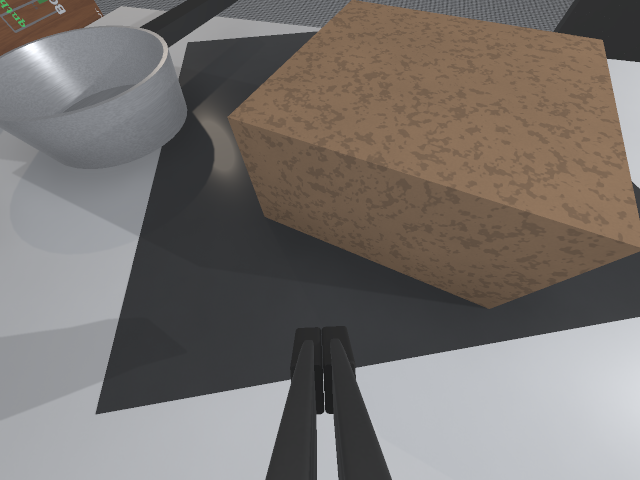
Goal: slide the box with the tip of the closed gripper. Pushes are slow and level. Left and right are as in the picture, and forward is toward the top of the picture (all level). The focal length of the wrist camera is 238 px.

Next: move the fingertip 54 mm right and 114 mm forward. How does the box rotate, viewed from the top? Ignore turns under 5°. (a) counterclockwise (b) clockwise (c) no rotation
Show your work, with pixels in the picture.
The push goes from [322, 347] to [409, 143].
In the picture, it goes mostly up.
The center of mass is at [413, 138]. Projected to the push's height, it's at [415, 134].
The push's line passes through the center of mass.
Pushing up, through the center of mass, slides it with almost no turn.
Answer: c

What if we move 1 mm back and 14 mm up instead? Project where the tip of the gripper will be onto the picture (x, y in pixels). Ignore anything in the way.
[321, 347]

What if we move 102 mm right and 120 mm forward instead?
[485, 136]

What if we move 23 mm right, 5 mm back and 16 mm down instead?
[375, 363]

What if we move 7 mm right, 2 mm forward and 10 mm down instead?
[339, 344]

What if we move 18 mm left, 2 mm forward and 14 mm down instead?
[281, 344]

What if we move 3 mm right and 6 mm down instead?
[329, 348]
